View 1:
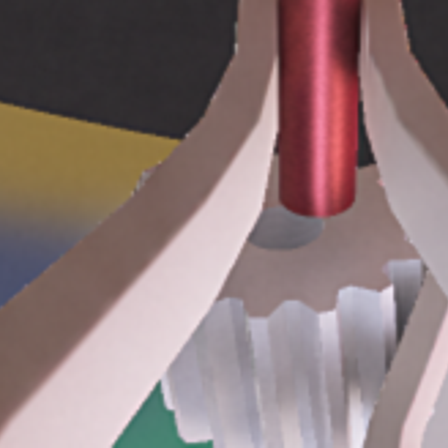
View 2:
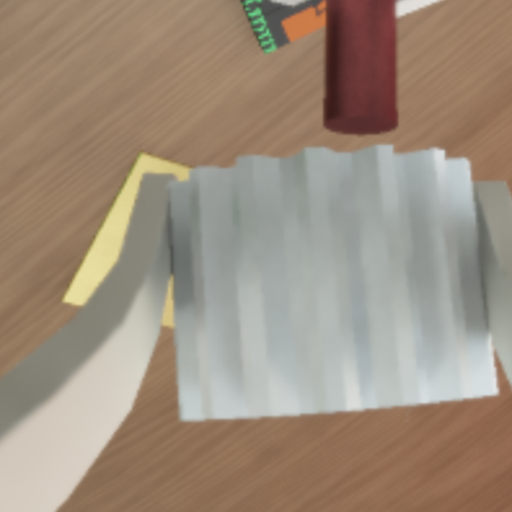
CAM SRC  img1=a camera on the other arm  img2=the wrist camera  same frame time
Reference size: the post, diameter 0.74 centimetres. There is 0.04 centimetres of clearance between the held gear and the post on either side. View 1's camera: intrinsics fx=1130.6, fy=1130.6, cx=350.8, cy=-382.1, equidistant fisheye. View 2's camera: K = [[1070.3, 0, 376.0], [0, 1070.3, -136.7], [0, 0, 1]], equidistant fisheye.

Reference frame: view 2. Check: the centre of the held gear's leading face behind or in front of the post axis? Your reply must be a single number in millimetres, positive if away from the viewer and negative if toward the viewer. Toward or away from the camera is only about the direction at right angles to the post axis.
0.3

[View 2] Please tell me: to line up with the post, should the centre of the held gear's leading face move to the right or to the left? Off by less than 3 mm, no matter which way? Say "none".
right

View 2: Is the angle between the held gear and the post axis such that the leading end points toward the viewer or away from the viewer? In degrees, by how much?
0°

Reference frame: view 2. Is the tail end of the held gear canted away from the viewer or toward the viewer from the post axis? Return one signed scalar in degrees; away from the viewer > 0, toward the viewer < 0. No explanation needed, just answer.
0
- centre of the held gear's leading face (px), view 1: (283, 227)
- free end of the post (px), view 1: (317, 195)
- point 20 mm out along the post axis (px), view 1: (315, 340)
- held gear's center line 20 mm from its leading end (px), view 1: (299, 369)
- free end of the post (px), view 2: (360, 125)
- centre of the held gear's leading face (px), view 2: (319, 183)
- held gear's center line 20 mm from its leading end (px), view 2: (337, 384)
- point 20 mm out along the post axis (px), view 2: (359, 324)
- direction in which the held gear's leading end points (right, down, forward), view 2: [-0.10, -0.87, 0.48]
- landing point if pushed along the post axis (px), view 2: (320, 126)
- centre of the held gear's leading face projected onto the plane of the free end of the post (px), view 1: (282, 181)

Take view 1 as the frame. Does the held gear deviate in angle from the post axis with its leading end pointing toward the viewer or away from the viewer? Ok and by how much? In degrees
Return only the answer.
away, 3°
